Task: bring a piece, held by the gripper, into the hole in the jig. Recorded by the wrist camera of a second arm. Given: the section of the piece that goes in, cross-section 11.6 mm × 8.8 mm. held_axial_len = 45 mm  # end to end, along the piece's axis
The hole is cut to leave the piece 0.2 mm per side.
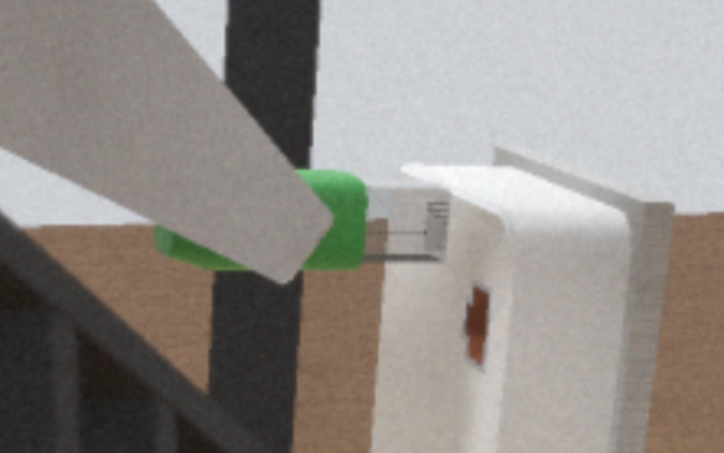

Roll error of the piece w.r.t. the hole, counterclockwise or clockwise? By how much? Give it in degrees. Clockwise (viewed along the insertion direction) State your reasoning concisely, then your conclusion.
Across its tip, its midline runs from [439, 258] to [445, 185]
Matched to the hole, that would run from [439, 258] to [445, 185]
So it's rolled about 0°
Answer: 0 degrees

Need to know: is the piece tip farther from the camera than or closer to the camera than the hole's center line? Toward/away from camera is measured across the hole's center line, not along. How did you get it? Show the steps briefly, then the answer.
Tip at [442, 221], hole at [478, 325]
Gap along the axis ≈ 8.0 mm
Pushed straight in, it lands at [489, 222]
Its miss has a component of 8.8 px closer to the camera
Scale that way ≈ 2.38 px/mm
Offset = 8.8 / 2.38 = 3.7 mm
Answer: Closer
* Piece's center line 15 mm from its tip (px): [352, 220]
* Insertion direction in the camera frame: [0.95, -0.04, 0.30]
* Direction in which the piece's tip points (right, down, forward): [0.95, -0.04, 0.30]
